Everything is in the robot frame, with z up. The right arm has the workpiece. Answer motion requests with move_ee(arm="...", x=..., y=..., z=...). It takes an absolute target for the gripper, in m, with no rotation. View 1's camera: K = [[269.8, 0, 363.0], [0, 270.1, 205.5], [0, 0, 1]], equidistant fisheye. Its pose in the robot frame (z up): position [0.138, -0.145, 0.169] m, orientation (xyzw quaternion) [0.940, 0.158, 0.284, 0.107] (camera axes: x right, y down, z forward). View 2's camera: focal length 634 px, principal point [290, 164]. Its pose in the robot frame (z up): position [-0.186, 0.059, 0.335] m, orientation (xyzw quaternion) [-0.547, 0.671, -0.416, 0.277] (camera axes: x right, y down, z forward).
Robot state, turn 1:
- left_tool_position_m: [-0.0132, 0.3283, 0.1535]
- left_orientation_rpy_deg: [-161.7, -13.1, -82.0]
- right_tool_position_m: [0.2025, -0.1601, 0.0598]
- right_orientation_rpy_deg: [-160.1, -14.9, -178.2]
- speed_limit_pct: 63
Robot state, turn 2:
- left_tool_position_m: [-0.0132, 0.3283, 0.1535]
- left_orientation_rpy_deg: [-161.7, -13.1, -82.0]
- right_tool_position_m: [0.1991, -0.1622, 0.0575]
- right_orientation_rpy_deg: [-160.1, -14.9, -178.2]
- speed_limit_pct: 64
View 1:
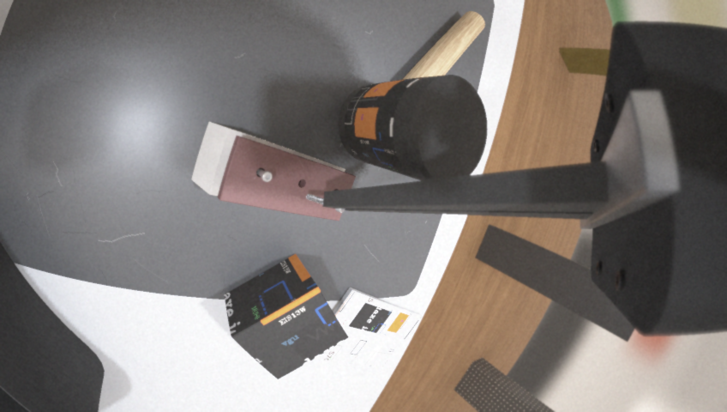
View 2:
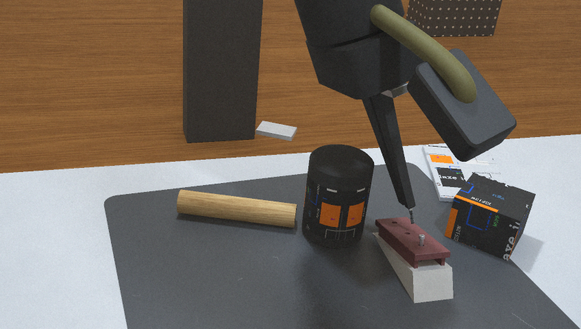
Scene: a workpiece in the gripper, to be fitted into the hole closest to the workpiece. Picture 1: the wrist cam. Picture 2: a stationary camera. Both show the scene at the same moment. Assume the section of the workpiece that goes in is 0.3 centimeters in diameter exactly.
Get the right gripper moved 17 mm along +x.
move_ee(arm="right", x=0.2161, y=-0.1622, z=0.0575)
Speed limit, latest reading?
64%
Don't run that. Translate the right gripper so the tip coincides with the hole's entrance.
move_ee(arm="right", x=0.1966, y=-0.1577, z=0.0501)
